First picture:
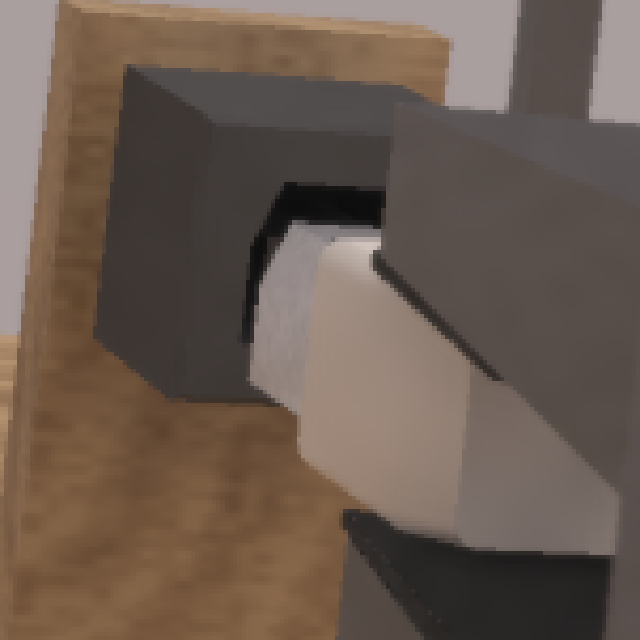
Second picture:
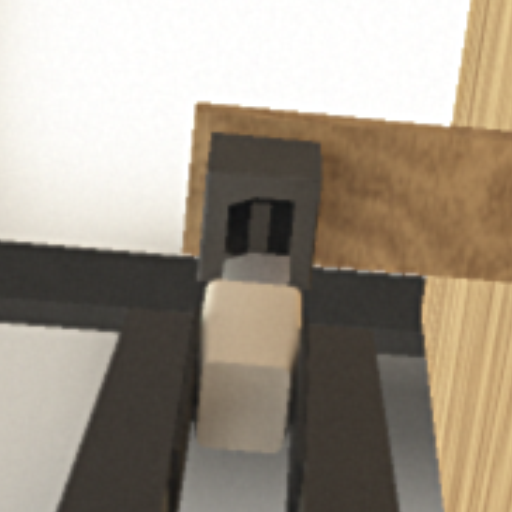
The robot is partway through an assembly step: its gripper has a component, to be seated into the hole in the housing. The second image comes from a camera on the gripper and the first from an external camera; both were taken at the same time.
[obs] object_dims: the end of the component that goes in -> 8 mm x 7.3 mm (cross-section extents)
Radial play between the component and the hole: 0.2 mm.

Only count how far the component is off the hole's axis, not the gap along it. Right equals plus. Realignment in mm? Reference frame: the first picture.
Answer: 2.8 mm

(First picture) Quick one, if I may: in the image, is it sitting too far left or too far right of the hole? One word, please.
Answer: left
